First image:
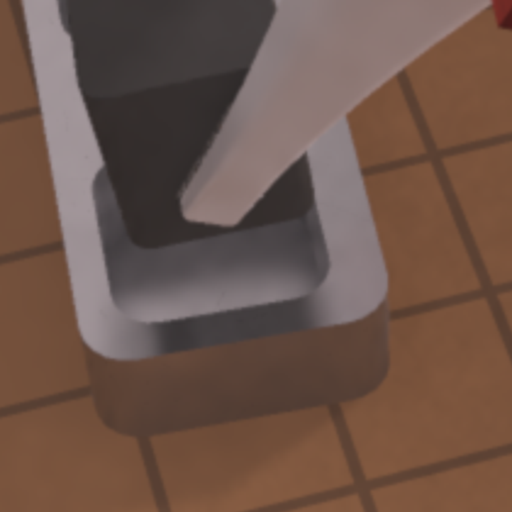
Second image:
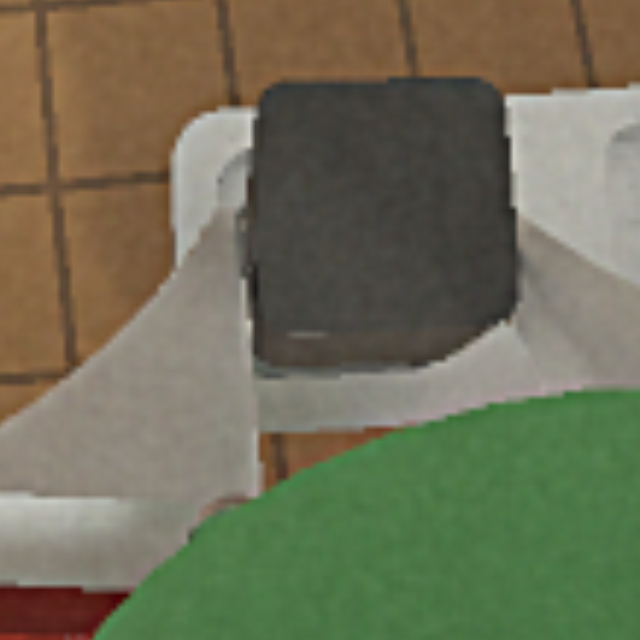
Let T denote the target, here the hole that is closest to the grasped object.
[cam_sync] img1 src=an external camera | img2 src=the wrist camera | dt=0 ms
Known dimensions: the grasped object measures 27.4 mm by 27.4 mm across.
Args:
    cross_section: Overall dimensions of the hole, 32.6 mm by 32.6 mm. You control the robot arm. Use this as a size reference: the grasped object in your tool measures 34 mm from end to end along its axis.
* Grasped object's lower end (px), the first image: (212, 160)
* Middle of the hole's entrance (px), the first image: (209, 224)
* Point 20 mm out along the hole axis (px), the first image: (199, 136)
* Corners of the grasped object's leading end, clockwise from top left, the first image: (108, 107), (290, 69), (319, 215), (130, 254)
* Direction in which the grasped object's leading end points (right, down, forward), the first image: [0.14, 0.52, 0.84]
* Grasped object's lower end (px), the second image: (354, 260)
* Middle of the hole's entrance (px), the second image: (337, 258)
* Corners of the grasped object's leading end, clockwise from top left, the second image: (246, 159), (453, 155), (464, 360), (248, 367)
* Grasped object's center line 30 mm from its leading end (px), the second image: (381, 210)
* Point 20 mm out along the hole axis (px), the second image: (357, 245)
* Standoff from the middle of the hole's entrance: 13.9 mm
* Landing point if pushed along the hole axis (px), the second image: (340, 268)
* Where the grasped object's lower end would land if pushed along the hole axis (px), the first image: (218, 221)
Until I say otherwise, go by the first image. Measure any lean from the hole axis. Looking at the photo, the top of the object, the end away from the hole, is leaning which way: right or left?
left
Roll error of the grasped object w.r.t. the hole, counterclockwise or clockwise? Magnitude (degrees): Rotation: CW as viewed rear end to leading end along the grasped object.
Clockwise, 2.0 degrees
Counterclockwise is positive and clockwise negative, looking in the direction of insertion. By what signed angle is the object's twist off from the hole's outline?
-2.0°
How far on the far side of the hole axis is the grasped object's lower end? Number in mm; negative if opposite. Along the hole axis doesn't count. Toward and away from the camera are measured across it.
+0.5
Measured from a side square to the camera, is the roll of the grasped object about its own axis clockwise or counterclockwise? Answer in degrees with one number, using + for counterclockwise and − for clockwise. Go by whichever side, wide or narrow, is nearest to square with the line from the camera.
-4.4
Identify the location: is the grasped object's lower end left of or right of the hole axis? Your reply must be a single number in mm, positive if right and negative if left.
+1.4
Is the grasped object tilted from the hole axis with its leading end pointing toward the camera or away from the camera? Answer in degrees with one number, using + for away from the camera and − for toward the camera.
+2.2
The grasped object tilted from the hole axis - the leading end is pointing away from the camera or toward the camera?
Away
